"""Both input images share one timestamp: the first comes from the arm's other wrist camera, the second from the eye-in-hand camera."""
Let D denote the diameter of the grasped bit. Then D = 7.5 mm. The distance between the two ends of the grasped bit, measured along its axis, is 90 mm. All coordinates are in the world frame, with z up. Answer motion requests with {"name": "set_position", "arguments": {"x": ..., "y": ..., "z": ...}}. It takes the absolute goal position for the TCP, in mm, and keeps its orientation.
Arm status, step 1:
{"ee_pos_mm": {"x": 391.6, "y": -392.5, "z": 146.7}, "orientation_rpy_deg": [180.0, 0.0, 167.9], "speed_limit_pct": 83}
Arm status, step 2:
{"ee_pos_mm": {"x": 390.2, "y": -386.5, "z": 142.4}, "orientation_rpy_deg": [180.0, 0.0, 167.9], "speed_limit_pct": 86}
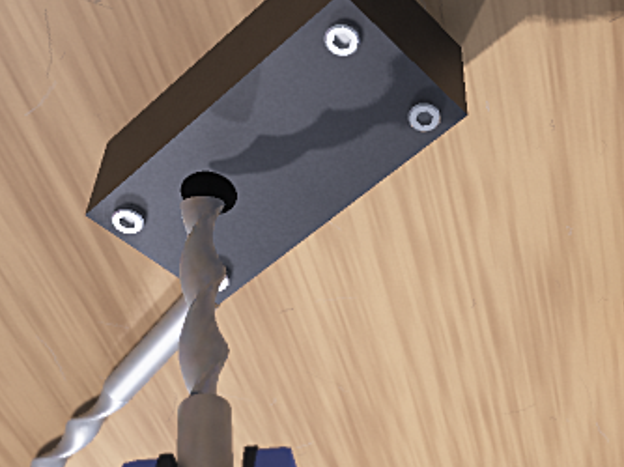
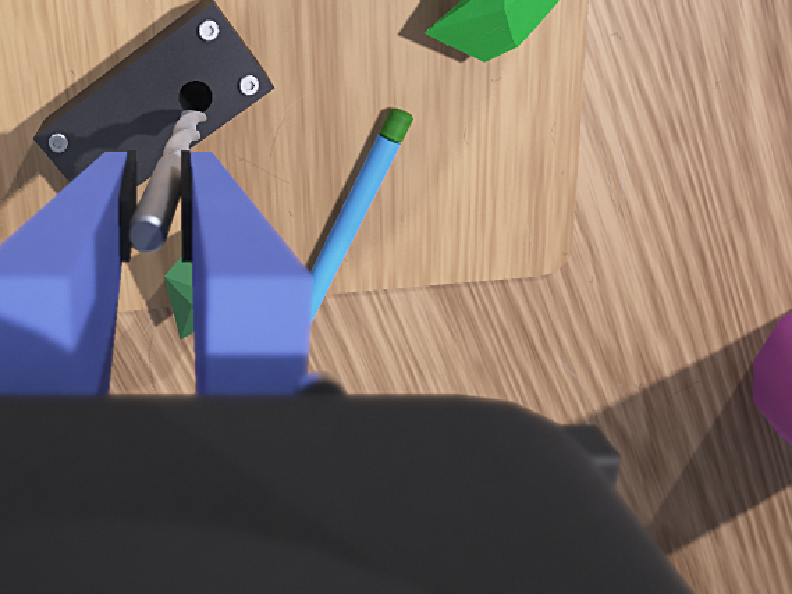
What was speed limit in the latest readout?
86%
